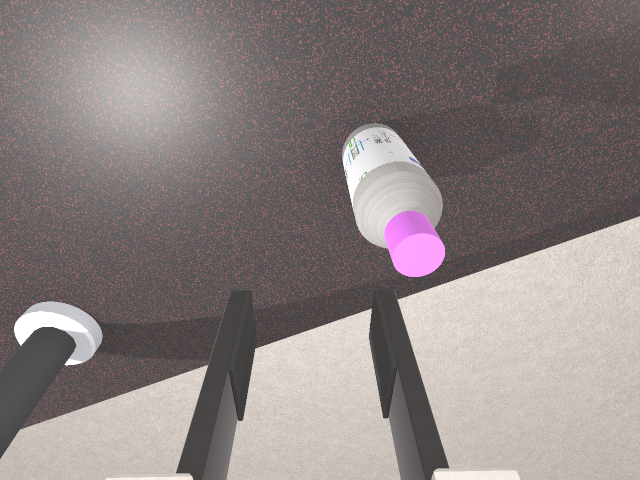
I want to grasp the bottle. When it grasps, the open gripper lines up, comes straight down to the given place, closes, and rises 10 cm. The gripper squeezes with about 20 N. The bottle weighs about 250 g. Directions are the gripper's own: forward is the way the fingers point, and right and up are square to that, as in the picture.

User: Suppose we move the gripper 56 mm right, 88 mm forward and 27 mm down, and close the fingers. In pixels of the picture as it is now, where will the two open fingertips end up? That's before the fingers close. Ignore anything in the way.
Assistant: (375, 243) and (441, 243)

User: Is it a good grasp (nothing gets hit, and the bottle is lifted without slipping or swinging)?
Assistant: Yes.
